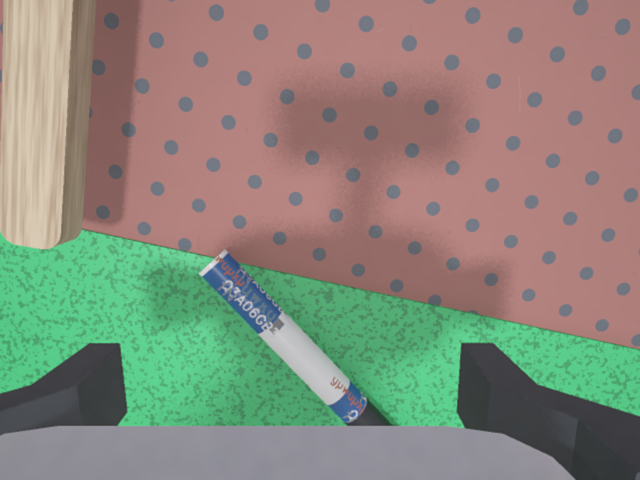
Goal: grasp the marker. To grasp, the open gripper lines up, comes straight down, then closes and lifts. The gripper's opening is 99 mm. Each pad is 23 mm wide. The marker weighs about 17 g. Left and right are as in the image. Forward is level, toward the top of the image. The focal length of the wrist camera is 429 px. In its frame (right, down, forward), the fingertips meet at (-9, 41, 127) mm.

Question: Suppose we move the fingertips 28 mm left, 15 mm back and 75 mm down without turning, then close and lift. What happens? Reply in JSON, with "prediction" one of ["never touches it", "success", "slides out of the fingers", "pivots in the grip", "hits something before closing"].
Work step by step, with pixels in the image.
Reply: Open fingertips: (141, 324) and (349, 323)
Their height above the table: 6 mm
Way in: clear.
The fingers overlap it by 10 mm from their tips.
Width at the pads: 45 mm
Once gripped, the pads press on it head-on.
Weight: about 17 g
Center of mass: (314, 367), 29 mm horizontally from the middle of where it's gripped
The pads can hold that.
Answer: {"prediction": "success"}

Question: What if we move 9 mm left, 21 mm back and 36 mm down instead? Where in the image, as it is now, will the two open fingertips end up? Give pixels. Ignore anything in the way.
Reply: (148, 378) and (402, 378)

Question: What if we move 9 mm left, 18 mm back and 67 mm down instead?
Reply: (174, 337) and (390, 337)

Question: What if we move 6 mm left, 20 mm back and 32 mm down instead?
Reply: (150, 381) and (412, 381)

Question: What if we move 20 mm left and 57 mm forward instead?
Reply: (28, 186) and (396, 184)

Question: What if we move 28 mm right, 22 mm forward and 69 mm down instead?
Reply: (252, 252) and (477, 251)

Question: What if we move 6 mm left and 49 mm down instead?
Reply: (164, 315) and (407, 315)

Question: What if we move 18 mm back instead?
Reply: (129, 431) and (454, 431)

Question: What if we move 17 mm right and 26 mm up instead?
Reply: (145, 437) and (566, 437)
